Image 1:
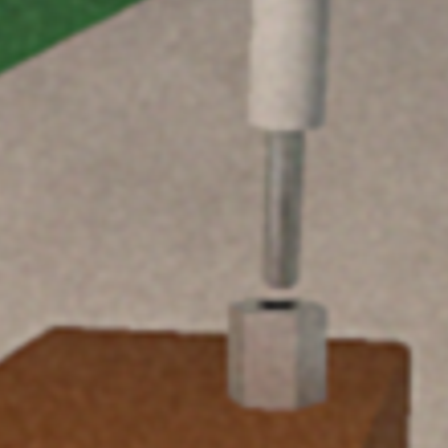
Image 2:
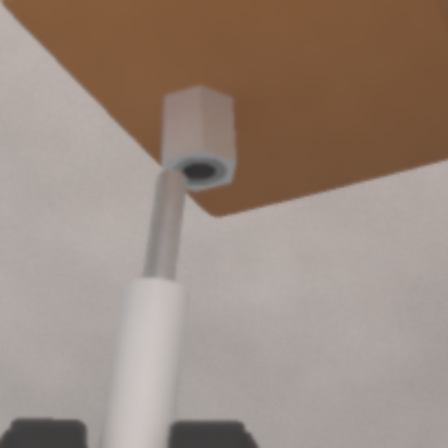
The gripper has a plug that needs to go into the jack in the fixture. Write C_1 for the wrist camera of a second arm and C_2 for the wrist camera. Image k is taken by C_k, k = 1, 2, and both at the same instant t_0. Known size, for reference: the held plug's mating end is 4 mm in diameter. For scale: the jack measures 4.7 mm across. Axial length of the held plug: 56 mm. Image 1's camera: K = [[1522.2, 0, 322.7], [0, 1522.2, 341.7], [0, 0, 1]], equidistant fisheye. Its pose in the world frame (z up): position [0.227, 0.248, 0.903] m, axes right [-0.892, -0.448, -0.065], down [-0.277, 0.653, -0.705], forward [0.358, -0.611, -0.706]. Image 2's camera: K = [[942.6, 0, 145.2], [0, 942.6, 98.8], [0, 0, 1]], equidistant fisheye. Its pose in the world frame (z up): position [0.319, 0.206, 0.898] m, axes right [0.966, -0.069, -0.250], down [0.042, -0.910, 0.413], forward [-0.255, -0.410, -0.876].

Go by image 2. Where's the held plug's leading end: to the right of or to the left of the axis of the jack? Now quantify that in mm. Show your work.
Tip at (172, 175), jack at (199, 171)
Gap along the axis ≈ 3.4 mm
Pushed straight in, it lands at (172, 153)
Its miss has a component of 26.4 px to the left
Scale that way ≈ 7.41 px/mm
Offset = 26.4 / 7.41 = 3.6 mm
So: Left, 3.6 mm

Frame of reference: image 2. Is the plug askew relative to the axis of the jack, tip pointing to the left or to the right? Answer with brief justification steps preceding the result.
Tip at (172, 175)
30 mm back along its center line: (143, 385)
If it were straight, that would be at (175, 397)
The difference has a component of 30.7 px to the left
At about 8.72 px/mm, that's 30.7 / 8.72 = 3.5 mm
Its rear end leans asin(3.5 / 30) = 7° that way, so its tip points to the right
So: Right

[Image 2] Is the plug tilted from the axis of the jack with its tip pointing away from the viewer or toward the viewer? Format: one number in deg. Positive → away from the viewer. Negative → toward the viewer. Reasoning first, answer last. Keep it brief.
If it were straight, the plug would be seen about 60° from end-on
It's seen about 53° from end-on
Its rear end leans 60 - 53 = 7° toward the viewer, so its tip points away from the viewer
So: 7

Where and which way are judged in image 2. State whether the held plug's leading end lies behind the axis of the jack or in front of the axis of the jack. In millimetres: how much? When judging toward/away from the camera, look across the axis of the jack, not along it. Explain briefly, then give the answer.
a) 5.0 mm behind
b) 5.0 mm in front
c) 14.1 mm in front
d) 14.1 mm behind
Image 2: tip at (172, 175), jack at (199, 171)
Image 1: tip at (280, 285), jack at (277, 305)
Let g be the gap along the axis, d the offset away from image 2's camera, and s the offset to the right in image 2
s ≈ -3.6 mm
In image 2 it looks 0.4 mm out along the axis: 0.86 g + 0.51 d + 0.01 s = 0.4
In image 1 it looks 0.2 mm across the axis (right is positive): 0.56 d - 0.83 s = 0.2
Solving: g = 3.5 mm, d = -5.0 mm
So: b

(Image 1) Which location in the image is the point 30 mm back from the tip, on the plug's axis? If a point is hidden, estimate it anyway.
(292, 7)

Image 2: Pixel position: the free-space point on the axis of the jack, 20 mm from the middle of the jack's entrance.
(203, 306)

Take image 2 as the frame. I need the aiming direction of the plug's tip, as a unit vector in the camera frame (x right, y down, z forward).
[0.12, -0.74, 0.66]

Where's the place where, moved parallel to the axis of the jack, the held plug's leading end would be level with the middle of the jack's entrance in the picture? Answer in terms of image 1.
(279, 316)
